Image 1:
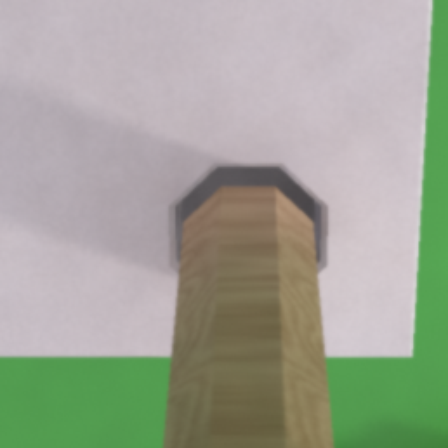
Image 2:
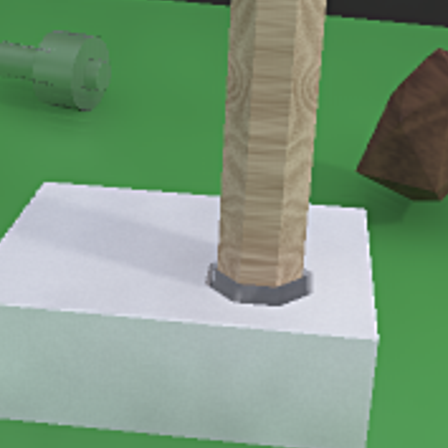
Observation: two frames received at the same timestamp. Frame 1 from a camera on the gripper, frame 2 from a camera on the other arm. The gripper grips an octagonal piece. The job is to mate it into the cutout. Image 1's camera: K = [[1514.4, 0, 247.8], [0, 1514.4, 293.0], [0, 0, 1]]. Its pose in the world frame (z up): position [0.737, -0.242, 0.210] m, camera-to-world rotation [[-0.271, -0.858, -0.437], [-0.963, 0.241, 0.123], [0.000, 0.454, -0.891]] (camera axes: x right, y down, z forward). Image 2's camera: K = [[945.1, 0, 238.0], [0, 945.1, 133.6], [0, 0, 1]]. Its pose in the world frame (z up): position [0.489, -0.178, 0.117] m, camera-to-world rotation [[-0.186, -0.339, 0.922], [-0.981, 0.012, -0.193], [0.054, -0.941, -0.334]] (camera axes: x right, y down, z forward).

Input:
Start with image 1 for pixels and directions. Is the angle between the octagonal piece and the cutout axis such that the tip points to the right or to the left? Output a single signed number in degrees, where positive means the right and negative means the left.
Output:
0
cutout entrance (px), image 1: (248, 236)
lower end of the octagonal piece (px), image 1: (248, 246)
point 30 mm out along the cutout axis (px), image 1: (248, 344)
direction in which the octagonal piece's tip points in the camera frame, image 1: [0.00, -0.45, 0.89]
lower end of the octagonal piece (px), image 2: (260, 265)
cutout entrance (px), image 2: (259, 278)
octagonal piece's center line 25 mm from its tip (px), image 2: (268, 149)
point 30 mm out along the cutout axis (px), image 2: (269, 139)
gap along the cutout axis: 2.9 mm
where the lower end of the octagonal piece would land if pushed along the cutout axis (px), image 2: (259, 278)
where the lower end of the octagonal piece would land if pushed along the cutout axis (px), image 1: (248, 236)
